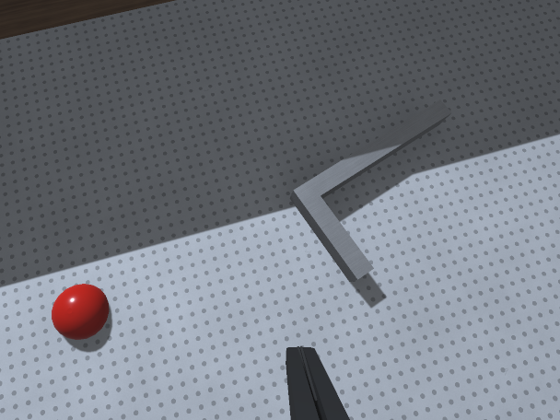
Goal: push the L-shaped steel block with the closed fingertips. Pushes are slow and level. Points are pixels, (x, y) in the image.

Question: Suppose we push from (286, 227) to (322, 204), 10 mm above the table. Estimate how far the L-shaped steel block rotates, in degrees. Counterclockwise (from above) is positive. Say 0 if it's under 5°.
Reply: 0
